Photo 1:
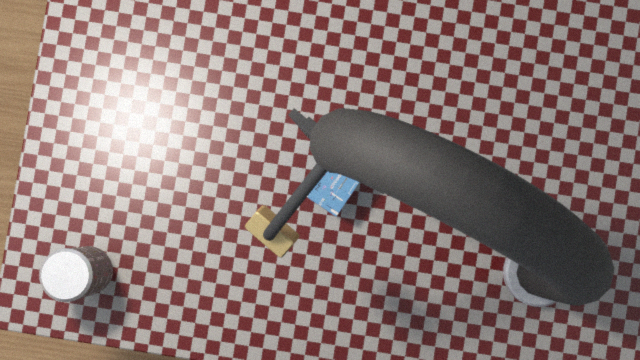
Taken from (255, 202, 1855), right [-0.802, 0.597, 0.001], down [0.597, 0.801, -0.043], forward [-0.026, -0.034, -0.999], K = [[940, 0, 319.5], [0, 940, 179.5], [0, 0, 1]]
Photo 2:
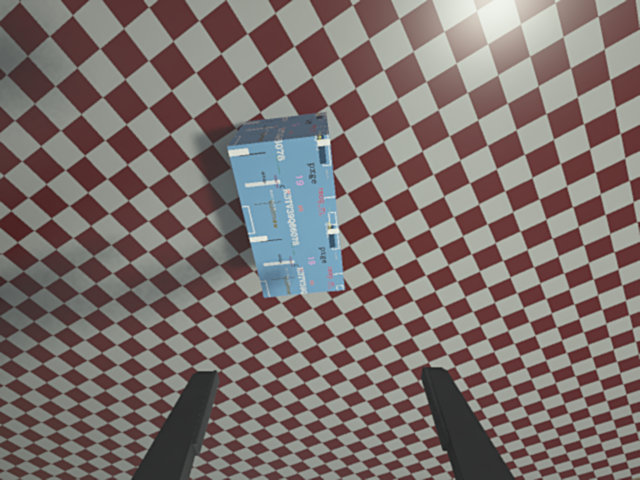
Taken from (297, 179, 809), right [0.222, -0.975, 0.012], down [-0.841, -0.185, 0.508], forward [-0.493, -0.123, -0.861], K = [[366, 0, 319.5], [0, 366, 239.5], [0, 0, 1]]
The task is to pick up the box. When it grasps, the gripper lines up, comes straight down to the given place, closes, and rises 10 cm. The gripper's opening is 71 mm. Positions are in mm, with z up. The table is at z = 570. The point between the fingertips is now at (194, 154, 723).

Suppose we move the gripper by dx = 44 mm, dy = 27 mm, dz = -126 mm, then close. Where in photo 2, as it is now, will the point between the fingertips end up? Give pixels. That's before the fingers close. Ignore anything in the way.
(288, 137)

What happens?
It's held firmly, and lifts cleanly.

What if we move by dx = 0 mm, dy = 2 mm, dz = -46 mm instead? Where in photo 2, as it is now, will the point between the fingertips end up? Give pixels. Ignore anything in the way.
(314, 290)

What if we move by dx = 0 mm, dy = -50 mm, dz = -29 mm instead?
(430, 334)

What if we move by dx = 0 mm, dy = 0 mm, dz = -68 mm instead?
(318, 264)

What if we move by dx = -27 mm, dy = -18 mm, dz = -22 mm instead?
(344, 379)
